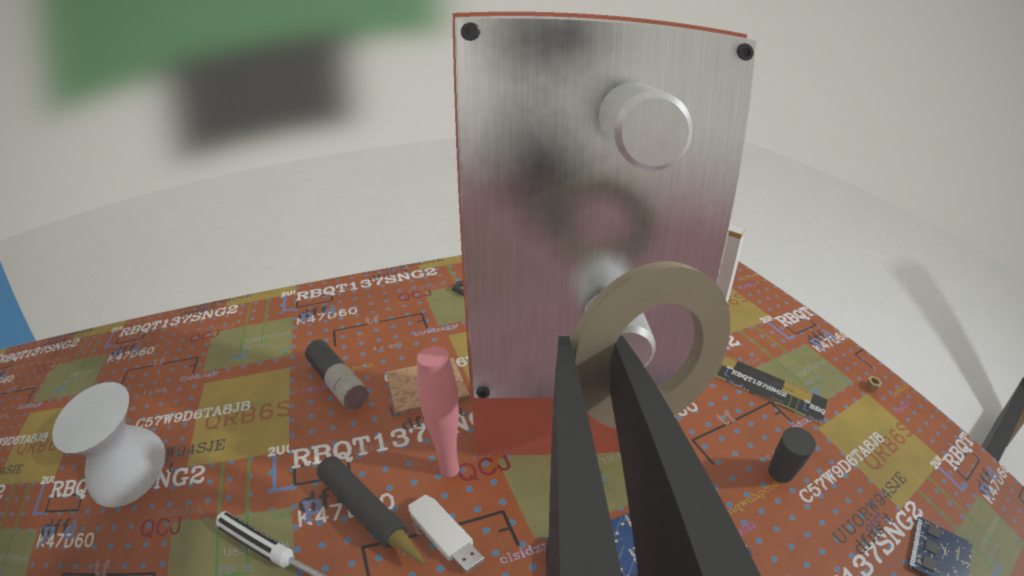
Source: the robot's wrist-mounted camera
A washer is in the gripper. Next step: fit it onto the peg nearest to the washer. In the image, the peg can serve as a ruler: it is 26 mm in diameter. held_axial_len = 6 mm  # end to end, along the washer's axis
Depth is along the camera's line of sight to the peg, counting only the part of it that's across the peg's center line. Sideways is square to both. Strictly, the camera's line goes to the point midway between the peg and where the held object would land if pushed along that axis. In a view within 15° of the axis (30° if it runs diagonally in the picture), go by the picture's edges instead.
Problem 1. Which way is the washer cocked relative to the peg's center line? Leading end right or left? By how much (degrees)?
17° left

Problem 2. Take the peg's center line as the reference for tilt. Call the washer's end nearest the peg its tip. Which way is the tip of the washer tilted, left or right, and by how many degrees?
Left, 17 degrees

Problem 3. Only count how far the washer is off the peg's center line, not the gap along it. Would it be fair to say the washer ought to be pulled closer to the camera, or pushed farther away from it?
pushed

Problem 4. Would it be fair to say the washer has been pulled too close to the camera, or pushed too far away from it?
pulled

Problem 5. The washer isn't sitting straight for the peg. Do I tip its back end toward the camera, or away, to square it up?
Away

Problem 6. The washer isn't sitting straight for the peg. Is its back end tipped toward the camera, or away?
Toward

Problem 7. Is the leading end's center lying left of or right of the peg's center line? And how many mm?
9.6 mm right

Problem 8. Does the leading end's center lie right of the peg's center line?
Yes
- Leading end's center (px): (650, 346)
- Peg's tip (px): (625, 355)
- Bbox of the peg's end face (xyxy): [597, 332, 652, 375]
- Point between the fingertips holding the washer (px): (587, 351)
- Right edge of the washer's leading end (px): (719, 304)
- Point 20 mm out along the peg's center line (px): (635, 389)
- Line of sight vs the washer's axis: 42°
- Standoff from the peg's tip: 21.0 mm
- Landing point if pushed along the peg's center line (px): (636, 311)
